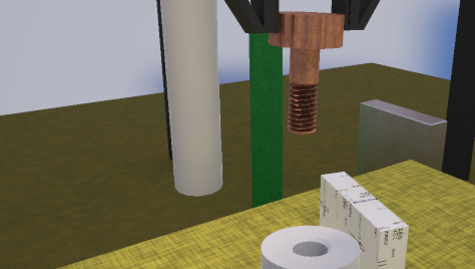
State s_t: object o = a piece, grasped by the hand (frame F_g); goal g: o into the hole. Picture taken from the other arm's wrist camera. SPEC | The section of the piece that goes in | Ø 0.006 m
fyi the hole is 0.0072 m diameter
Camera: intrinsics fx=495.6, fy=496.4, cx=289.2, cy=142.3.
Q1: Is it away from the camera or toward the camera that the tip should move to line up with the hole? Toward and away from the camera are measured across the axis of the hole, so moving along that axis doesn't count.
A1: Toward
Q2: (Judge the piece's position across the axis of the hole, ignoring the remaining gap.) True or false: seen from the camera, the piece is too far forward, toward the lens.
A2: False
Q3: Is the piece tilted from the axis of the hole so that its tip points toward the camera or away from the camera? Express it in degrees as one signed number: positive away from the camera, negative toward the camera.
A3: 2
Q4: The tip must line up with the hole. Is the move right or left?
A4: Right
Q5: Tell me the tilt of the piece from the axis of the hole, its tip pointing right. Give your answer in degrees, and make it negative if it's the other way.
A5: -2
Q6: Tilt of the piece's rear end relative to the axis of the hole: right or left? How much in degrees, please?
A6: 2° right
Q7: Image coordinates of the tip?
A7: [301, 130]
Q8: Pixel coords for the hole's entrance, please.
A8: [310, 246]
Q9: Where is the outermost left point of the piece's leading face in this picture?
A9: [287, 129]
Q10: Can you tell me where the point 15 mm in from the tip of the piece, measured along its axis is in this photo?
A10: [304, 56]
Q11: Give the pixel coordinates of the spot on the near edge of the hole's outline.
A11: [310, 254]
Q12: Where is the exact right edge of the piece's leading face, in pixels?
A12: [315, 131]
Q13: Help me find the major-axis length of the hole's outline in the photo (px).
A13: 36
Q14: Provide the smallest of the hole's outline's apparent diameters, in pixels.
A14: 16
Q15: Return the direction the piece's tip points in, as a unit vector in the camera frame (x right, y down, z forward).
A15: [-0.03, 0.95, 0.30]
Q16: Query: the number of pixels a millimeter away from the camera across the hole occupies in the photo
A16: 2.3
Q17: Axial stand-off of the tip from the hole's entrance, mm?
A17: 22.4 mm
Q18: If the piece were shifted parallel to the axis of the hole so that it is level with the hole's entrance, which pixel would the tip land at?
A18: [300, 231]
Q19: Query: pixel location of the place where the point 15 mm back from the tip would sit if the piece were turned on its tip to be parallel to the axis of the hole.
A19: [302, 55]
